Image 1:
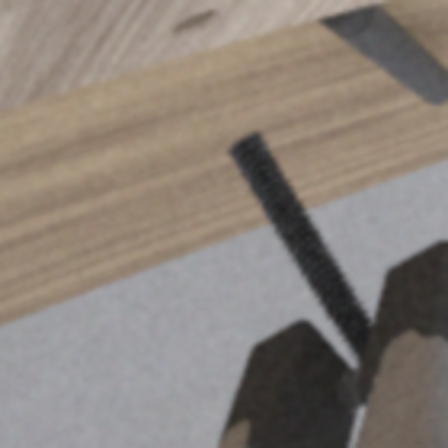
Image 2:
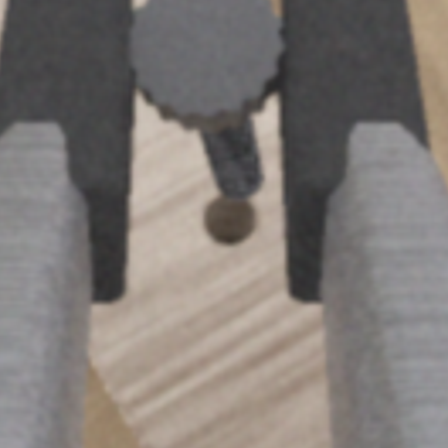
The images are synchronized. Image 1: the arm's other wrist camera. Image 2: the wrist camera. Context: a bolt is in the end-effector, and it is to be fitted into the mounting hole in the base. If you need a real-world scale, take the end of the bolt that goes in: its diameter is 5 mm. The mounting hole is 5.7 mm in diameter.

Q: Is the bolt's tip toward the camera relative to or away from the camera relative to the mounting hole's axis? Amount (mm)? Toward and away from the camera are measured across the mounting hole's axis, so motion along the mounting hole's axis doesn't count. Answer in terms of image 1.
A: 0 mm

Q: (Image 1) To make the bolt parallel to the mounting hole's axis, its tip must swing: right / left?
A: right

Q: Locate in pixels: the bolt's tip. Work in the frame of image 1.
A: [243, 141]

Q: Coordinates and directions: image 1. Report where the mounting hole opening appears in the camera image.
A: [195, 24]

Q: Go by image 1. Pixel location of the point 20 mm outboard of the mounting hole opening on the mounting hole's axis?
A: [260, 169]

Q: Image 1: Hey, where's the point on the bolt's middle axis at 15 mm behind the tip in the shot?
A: [306, 246]

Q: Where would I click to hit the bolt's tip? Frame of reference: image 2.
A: [238, 177]

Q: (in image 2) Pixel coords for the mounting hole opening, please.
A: [230, 218]

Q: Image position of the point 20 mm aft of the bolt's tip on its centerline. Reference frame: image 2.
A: [221, 106]

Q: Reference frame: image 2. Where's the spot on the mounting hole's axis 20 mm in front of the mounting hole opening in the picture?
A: [233, 167]

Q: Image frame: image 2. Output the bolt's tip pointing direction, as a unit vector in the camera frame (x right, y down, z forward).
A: [0.09, 0.36, 0.93]

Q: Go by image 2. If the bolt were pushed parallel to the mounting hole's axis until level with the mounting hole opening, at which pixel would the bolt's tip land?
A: [235, 216]

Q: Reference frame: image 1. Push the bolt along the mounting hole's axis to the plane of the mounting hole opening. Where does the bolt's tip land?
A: [192, 26]
